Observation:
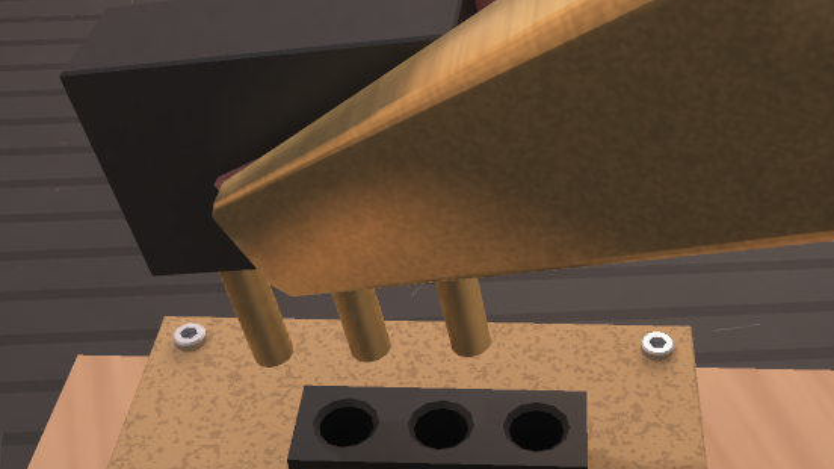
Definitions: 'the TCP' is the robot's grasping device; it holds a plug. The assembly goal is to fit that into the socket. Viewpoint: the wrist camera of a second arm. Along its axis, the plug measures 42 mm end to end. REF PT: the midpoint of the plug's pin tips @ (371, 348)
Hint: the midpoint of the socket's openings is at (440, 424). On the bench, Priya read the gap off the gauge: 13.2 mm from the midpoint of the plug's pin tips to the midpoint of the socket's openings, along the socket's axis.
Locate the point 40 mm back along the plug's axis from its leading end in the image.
(274, 42)
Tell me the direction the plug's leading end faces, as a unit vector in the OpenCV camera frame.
[0.15, 0.73, 0.67]
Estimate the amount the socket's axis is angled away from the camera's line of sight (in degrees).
42.3°
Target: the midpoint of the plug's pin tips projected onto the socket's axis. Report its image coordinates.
(435, 349)
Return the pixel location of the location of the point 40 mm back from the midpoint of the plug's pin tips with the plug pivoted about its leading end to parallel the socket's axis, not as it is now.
(332, 40)
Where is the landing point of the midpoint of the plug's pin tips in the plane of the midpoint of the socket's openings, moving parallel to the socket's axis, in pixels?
(380, 423)
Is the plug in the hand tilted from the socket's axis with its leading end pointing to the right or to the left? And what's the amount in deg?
right, 7.9°
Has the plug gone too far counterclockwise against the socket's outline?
No
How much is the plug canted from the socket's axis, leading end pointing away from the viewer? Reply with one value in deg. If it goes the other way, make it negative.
-1.9
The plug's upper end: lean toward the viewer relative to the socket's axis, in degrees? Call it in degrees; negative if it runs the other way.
-1.9
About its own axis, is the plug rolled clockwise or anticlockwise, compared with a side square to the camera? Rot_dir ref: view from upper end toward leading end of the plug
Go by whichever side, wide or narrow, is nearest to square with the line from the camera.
clockwise
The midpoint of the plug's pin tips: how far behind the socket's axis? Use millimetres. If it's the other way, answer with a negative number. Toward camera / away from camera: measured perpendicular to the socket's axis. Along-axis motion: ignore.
1.2
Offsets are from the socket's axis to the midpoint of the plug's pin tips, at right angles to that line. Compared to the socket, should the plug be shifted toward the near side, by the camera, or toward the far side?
Toward the near side, 1.2 mm.
